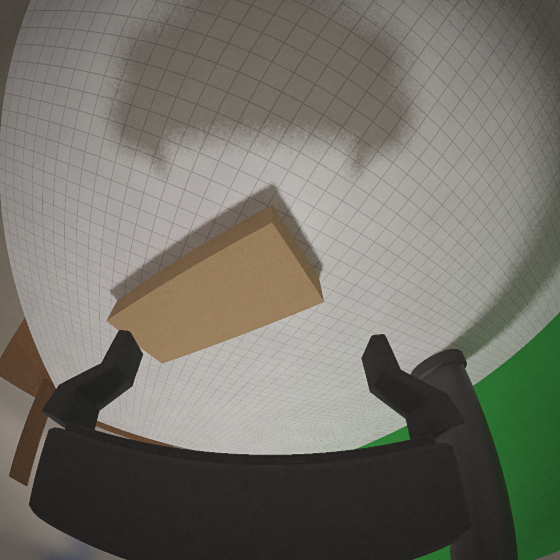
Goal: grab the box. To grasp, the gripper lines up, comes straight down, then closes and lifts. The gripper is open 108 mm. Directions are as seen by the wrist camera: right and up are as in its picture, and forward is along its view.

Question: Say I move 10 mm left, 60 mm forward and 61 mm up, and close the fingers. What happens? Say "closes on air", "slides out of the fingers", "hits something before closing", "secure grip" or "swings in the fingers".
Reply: slides out of the fingers

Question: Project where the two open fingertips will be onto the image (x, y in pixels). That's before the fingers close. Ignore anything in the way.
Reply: [168, 236] and [324, 236]

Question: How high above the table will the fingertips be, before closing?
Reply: 14 mm

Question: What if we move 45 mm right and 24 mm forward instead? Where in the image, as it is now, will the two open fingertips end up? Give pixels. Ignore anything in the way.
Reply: [236, 338] and [422, 332]

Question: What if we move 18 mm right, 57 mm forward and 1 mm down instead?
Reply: [204, 328] and [364, 327]

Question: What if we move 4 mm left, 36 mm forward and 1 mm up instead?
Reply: [161, 329] and [340, 331]

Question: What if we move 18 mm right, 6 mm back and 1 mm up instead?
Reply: [165, 347] and [406, 346]

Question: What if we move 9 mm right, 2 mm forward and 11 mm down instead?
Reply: [157, 366] and [380, 368]

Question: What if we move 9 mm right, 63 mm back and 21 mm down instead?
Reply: [77, 457] and [450, 462]

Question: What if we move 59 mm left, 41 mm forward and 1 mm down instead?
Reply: [98, 325] and [248, 334]

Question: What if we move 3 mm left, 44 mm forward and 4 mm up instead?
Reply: [167, 322] and [339, 324]
